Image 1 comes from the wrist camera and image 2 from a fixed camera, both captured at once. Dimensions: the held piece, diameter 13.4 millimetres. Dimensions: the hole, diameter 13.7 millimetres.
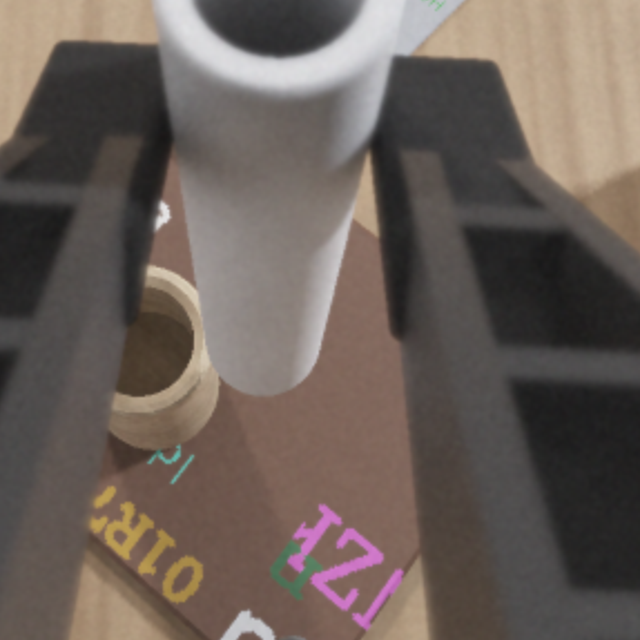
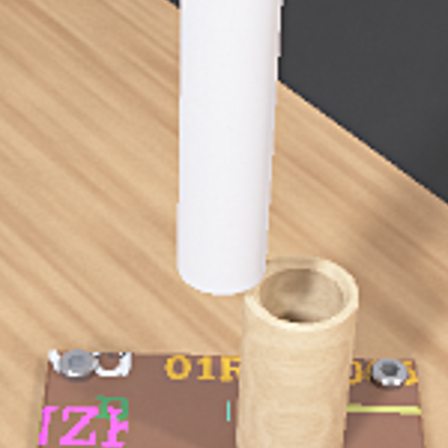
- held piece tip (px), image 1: (262, 336)
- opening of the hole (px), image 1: (139, 338)
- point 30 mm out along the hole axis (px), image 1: (118, 285)
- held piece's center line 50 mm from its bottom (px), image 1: (267, 223)
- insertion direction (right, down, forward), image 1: [0.02, 0.43, 0.90]
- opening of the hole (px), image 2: (301, 290)
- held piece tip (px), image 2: (221, 265)
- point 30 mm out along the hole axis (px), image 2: (313, 138)
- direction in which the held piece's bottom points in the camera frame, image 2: [-0.05, 0.74, 0.67]
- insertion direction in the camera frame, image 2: [-0.05, 0.74, 0.67]
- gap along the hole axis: 12 mm
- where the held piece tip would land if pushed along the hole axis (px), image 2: (219, 321)
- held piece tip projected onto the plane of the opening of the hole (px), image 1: (261, 354)
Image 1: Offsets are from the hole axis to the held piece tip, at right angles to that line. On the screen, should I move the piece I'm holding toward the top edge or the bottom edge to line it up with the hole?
top
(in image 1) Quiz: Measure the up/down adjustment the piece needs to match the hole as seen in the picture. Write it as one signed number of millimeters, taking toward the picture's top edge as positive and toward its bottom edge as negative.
+2 mm
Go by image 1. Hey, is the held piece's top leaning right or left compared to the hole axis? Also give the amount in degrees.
0°
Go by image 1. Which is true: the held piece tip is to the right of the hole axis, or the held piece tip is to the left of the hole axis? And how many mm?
right, 15 mm
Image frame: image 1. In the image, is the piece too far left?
No
